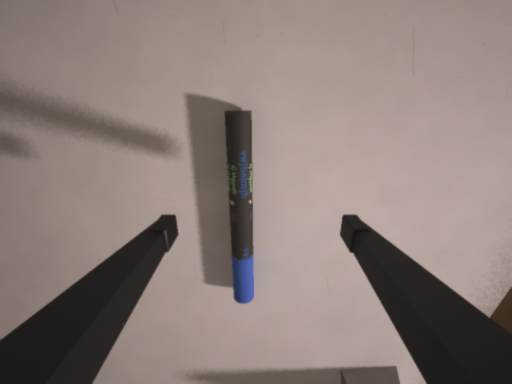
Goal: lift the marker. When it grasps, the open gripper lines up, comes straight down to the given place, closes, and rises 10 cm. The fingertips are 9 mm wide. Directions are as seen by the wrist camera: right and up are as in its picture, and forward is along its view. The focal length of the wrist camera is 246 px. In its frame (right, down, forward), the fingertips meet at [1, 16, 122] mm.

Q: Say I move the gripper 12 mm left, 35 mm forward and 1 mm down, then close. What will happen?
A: The fingers miss it, and close on air.
